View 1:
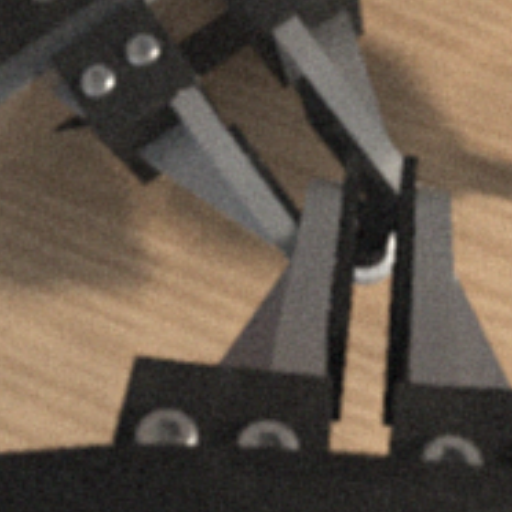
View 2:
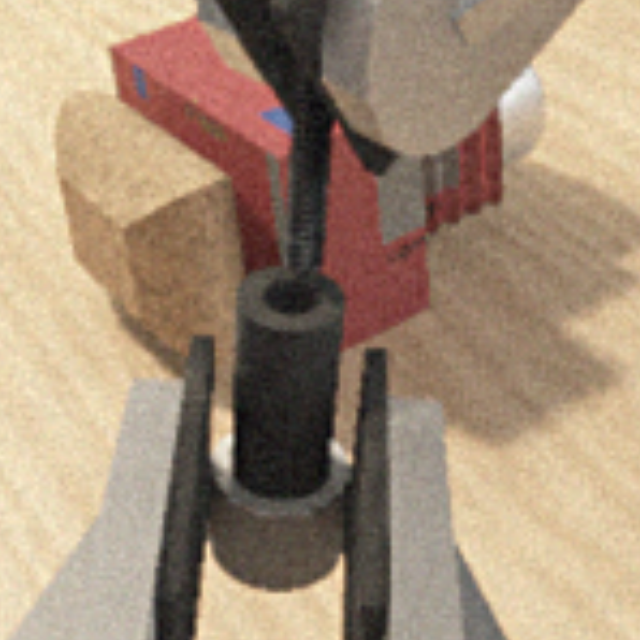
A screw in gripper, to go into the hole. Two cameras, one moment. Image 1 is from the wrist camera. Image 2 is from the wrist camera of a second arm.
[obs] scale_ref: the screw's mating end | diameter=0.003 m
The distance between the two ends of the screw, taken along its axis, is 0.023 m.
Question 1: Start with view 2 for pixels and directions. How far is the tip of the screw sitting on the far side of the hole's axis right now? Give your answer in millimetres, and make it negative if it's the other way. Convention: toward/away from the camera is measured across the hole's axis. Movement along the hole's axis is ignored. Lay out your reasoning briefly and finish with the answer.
Tip at [303, 263], hole at [290, 297]
Gap along the axis ≈ 0.6 mm
Pushed straight in, it lands at [302, 270]
Its miss has a component of 27.1 px away from the camera
Scale that way ≈ 8.27 px/mm
Offset = 27.1 / 8.27 = 3.3 mm
Answer: 3.3
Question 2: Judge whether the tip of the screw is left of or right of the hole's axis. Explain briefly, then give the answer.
Tip at [303, 263], hole at [290, 297]
Gap along the axis ≈ 0.6 mm
Pushed straight in, it lands at [302, 270]
Its miss has a component of 10.5 px right
Scale that way ≈ 14.34 px/mm
Offset = 10.5 / 14.34 = 0.7 mm
Answer: Right
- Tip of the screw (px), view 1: [375, 248]
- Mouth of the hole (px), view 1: [364, 226]
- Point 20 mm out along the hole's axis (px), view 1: [364, 195]
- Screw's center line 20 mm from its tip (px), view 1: [377, 220]
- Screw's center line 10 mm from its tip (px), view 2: [311, 140]
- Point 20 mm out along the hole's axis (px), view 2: [306, 34]
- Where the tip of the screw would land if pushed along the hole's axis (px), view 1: [375, 248]
